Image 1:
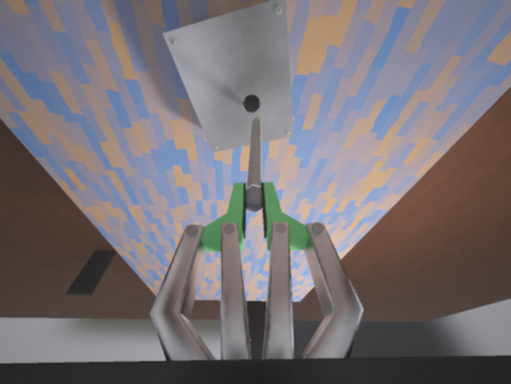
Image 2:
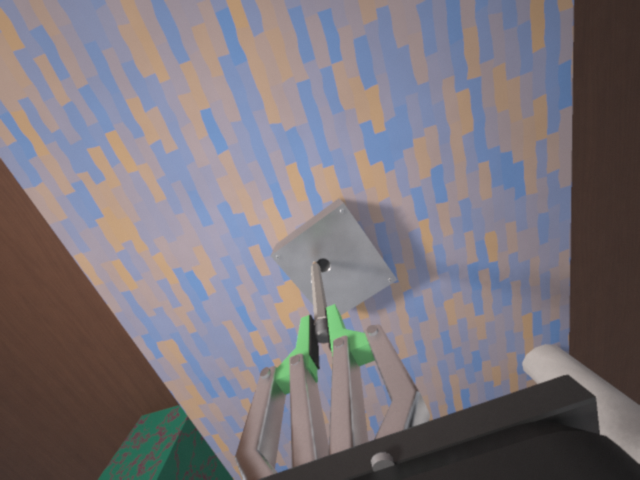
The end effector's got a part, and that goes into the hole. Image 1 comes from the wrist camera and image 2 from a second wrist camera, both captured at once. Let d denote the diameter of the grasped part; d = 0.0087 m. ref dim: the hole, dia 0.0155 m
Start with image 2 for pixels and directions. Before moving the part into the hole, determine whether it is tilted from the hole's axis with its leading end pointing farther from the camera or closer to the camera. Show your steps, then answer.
Leading end at [314, 261]
50 mm back along its center line: [317, 283]
If it were straight, that would be at [315, 286]
The difference has a component of 2.6 px closer to the camera
At about 1.14 px/mm, that's 2.6 / 1.14 = 2.3 mm
Its tail end leans asin(2.3 / 50) = 3° that way, so its leading end points farther from the camera
Answer: Farther
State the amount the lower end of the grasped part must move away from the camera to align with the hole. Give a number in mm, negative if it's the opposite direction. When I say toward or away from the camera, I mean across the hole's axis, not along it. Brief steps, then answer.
Image 2: leading end at [314, 261], hole at [322, 265]
Image 1: leading end at [257, 115], hole at [251, 104]
Let g be the gap along the axis, d the offset away from image 2's camera, and s the offset to the right in image 2
s ≈ -8.1 mm
In image 2 it looks -5.5 mm out along the axis: 0.42 g + 0.91 d + 0.04 s = -5.5
In image 1 it looks 9.5 mm out along the axis: 0.3 g - 0.89 d - 0.34 s = 9.5
Solving: g = 2.4 mm, d = -6.8 mm
Answer: 6.8
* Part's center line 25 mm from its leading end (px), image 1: [256, 127]
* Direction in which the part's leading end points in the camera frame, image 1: [0.03, -0.71, 0.70]
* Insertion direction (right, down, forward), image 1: [-0.01, -0.69, 0.73]
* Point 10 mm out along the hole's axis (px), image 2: [323, 269]
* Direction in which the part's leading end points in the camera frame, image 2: [-0.05, -0.25, 0.97]
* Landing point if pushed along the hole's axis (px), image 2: [314, 260]
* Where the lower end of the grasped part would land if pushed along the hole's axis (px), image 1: [257, 114]
